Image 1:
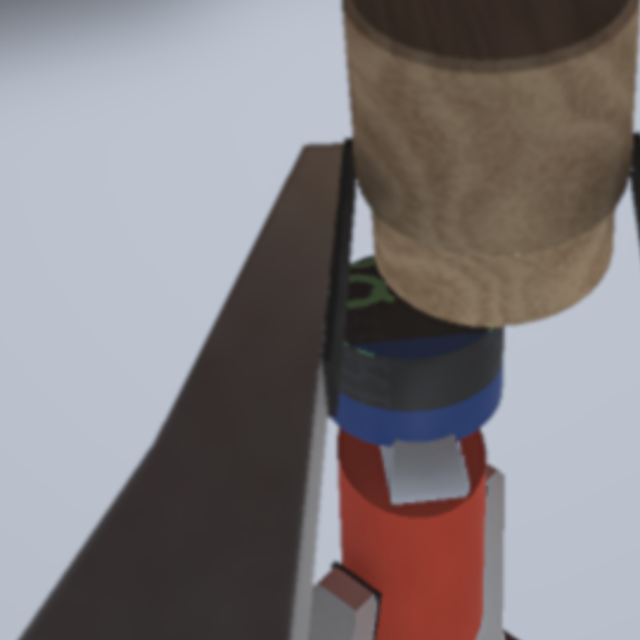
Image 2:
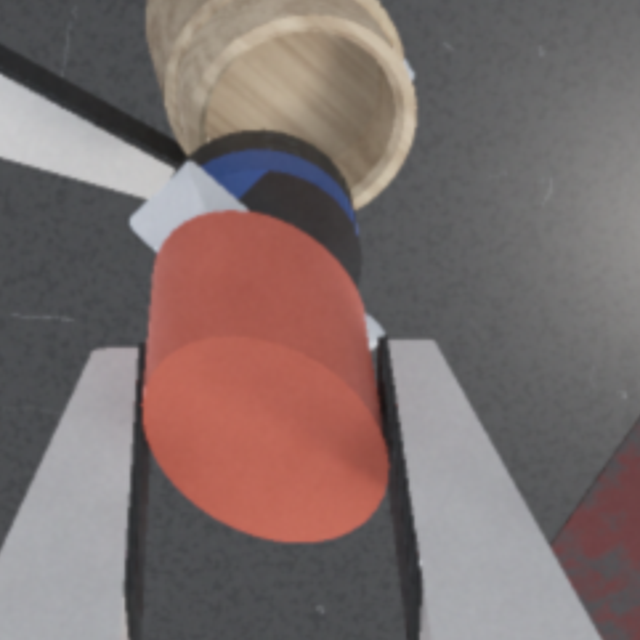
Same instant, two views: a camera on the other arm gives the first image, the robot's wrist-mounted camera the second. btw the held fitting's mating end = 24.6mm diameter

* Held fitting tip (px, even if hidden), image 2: [256, 216]
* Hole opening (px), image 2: [302, 124]
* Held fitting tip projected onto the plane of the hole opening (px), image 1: [406, 249]
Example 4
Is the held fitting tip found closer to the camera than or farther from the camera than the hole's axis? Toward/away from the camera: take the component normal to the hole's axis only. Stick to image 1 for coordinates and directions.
Closer
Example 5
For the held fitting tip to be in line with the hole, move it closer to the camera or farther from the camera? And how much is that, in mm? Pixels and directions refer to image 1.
Farther, 1.4 mm
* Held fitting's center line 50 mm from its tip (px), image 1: [412, 582]
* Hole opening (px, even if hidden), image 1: [492, 239]
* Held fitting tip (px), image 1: [409, 301]
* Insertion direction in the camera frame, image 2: [-0.14, -0.51, 0.85]
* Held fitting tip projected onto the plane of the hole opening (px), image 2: [245, 183]
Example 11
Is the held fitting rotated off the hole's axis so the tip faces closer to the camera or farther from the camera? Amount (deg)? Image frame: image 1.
Farther, 9°
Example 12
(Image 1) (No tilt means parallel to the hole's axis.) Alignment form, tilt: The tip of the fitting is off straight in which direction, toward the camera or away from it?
The tip is off straight by 9° away from the camera.
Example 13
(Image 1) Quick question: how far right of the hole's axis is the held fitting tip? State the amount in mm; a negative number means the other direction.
-10.8
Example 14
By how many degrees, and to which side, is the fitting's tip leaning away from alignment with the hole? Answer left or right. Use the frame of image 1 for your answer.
2 degrees, right
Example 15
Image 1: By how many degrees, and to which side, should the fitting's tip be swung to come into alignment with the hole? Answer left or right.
2 degrees, left
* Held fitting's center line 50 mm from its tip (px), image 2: [265, 427]
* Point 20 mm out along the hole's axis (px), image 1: [493, 350]
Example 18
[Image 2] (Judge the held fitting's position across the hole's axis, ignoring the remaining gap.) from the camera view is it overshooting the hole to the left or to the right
to the left
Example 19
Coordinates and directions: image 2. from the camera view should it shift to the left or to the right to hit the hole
to the right
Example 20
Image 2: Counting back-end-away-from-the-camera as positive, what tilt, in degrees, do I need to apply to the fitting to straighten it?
6 degrees
